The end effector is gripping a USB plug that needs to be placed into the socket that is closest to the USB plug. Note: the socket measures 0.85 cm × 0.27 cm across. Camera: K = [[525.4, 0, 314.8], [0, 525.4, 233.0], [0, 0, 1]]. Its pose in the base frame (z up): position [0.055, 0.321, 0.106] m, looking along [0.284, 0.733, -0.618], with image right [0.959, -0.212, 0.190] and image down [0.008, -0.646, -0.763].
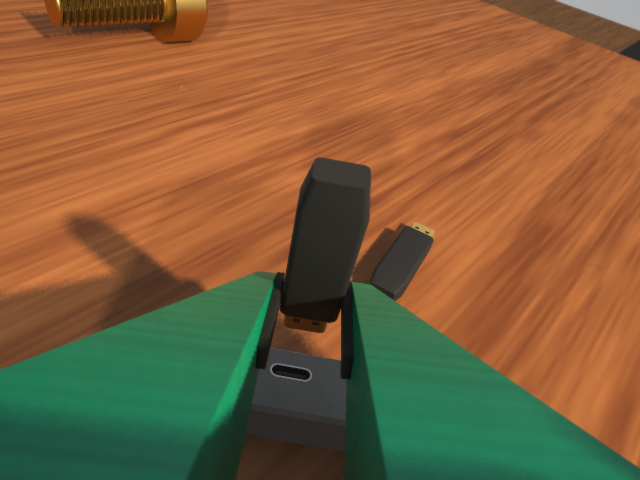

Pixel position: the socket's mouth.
x=291, y=372
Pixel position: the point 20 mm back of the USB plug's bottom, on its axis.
x=320, y=261
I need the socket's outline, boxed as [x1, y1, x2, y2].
[271, 364, 310, 380]
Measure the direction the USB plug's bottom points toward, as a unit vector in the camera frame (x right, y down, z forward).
[-0.14, 0.66, 0.74]
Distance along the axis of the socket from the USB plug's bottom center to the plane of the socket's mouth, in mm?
18.9 mm
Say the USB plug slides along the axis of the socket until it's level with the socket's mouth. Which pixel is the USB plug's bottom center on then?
x=289, y=383
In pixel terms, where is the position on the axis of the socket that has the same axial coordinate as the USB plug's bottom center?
x=306, y=314
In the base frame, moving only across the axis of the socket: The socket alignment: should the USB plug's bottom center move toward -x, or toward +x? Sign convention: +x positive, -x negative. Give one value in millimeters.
1.0
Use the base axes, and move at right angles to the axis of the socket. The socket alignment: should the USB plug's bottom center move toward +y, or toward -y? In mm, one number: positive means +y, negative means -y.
2.7
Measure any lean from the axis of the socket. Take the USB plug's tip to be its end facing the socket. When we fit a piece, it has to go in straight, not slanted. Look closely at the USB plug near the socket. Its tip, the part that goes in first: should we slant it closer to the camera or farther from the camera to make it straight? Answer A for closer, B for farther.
A
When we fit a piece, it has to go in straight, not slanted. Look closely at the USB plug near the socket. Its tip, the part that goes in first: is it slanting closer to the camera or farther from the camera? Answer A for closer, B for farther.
B
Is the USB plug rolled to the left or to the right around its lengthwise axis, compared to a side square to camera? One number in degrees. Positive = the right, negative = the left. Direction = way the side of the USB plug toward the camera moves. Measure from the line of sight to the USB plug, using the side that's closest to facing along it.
5
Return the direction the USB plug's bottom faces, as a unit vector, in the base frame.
[0.08, 0.15, -0.99]
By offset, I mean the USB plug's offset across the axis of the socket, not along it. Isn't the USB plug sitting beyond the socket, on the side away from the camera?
No
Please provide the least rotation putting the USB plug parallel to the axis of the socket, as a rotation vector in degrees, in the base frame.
[-8, 4, 0]
